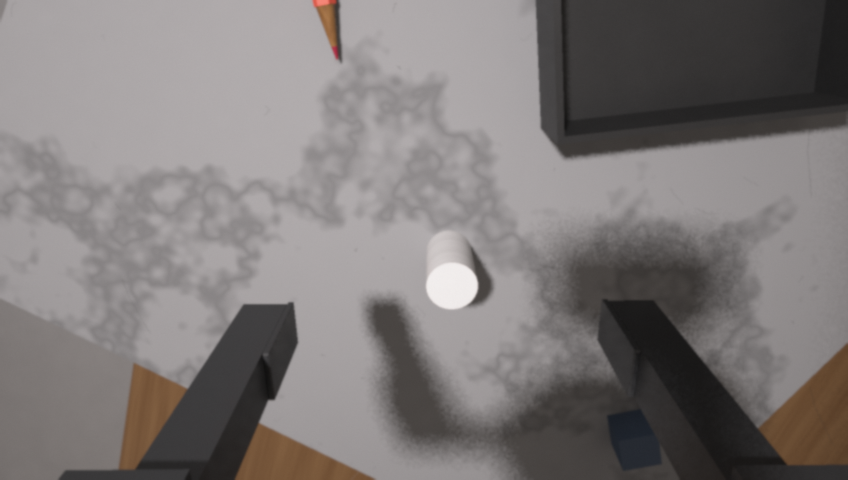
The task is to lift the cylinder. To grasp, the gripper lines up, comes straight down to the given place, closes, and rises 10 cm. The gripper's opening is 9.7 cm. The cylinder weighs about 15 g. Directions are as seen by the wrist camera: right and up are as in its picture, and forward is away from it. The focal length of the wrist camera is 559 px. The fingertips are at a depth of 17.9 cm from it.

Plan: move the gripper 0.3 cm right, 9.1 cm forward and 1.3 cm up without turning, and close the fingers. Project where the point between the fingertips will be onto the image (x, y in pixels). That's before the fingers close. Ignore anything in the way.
[445, 267]

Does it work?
Yes

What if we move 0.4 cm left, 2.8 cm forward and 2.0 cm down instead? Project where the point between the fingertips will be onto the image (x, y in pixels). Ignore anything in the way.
[433, 364]

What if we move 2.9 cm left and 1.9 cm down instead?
[358, 379]
